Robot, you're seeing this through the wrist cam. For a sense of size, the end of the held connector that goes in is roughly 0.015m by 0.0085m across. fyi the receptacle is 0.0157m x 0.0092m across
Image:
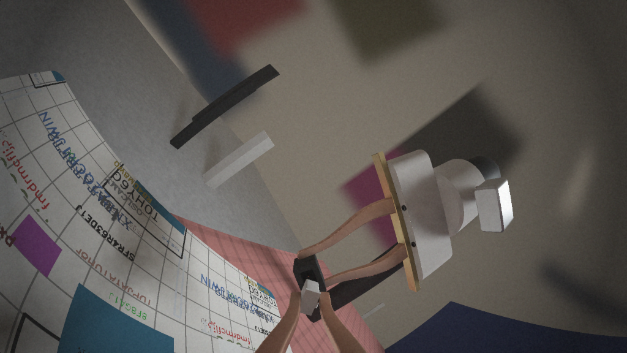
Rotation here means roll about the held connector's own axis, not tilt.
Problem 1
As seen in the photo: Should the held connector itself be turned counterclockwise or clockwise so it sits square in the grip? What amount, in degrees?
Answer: Counterclockwise, 20°
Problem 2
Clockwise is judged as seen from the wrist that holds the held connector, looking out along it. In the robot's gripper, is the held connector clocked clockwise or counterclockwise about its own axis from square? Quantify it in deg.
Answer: Clockwise, 20°
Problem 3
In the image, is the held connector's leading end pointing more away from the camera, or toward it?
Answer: Away
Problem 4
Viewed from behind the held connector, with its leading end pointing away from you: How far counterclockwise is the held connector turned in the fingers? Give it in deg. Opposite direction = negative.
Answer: -20
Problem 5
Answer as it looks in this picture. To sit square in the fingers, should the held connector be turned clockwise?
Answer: No
